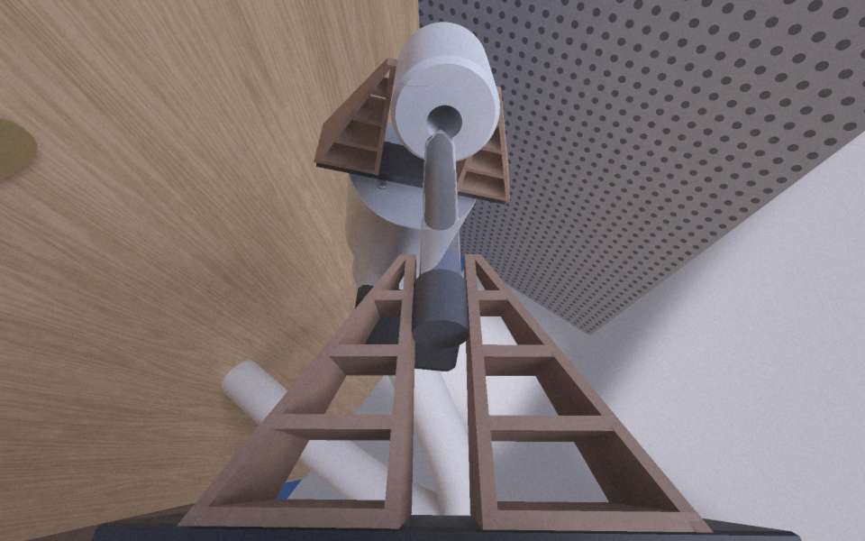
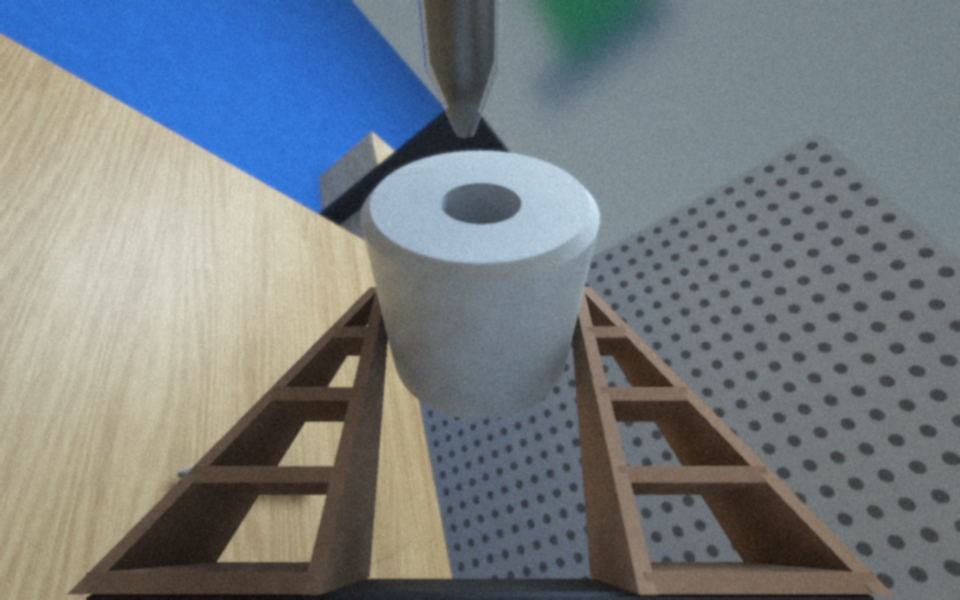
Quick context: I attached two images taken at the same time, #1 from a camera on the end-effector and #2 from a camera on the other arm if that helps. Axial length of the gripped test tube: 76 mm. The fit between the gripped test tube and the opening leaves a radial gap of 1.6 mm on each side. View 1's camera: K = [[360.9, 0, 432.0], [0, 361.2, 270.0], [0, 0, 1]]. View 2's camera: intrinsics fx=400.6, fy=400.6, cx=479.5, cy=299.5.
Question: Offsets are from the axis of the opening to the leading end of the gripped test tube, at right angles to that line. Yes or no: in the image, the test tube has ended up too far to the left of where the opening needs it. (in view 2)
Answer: Yes
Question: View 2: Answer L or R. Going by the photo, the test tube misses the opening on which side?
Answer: L
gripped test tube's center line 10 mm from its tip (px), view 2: (461, 55)
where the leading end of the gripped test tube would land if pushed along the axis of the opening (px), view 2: (466, 198)
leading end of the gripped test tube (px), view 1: (439, 132)
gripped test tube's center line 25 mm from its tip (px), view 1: (439, 178)
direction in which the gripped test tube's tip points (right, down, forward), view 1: [0.01, -0.77, 0.64]
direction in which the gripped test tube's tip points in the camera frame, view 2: [0.02, 0.70, 0.71]
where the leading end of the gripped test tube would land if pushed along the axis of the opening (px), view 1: (439, 118)
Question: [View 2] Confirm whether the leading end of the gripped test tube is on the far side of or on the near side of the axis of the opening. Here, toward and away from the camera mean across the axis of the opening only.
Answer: far side
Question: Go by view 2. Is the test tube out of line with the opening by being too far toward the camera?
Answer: No
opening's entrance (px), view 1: (444, 123)
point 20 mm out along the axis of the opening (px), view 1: (446, 153)
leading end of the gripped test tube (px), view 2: (465, 134)
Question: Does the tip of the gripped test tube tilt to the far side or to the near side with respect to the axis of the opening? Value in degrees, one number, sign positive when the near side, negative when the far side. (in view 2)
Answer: -2
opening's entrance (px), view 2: (481, 202)
